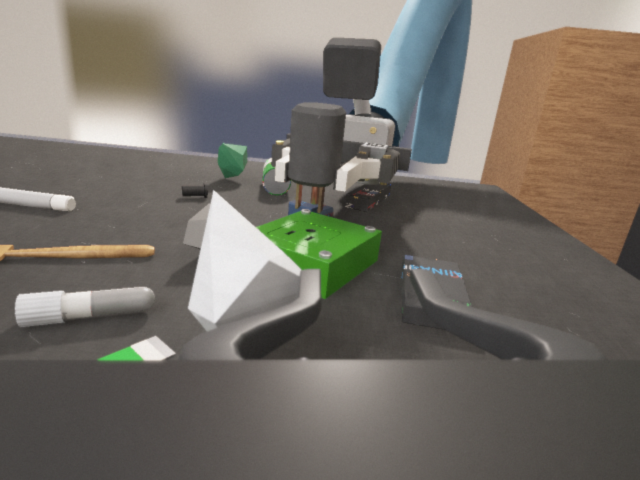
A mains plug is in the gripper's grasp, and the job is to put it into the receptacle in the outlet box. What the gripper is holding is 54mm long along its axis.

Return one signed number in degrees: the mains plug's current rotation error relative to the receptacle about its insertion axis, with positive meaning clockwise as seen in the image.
-17

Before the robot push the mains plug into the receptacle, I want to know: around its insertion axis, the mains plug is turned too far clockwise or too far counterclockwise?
Too far counterclockwise

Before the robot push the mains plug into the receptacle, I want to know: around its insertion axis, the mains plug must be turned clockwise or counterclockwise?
Clockwise

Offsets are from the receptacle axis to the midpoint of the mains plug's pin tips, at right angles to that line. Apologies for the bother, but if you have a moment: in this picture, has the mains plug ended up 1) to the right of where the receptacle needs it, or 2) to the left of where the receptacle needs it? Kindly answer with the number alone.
1

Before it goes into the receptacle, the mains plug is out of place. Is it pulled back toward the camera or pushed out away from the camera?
Pushed out

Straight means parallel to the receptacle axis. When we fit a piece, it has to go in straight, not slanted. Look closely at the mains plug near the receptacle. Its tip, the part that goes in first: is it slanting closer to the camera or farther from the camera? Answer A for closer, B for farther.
B

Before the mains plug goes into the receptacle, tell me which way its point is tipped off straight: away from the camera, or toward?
Away
